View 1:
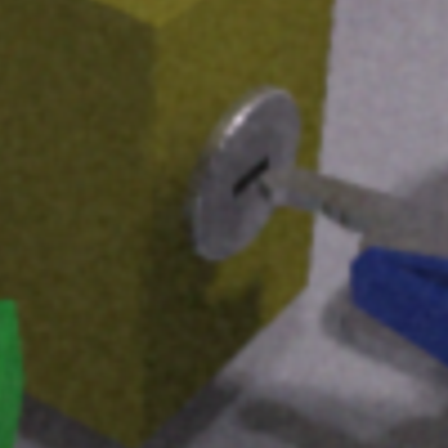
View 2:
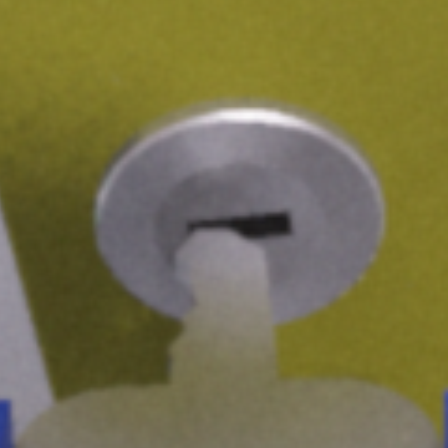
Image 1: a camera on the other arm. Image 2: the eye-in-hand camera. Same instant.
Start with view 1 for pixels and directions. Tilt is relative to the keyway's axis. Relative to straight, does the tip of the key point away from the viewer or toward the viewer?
away

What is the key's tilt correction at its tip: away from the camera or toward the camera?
The tip needs 4° toward the camera.

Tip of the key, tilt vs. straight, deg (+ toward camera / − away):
-4°

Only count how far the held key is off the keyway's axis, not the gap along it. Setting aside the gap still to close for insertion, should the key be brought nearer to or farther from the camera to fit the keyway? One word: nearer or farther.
farther

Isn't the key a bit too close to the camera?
Yes

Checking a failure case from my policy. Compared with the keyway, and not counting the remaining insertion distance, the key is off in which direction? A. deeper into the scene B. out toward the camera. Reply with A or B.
B

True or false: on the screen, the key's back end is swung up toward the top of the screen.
True

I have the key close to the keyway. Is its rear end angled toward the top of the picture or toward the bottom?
Top

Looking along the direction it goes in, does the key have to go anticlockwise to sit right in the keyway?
Yes

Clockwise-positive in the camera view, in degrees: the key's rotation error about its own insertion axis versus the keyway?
7°
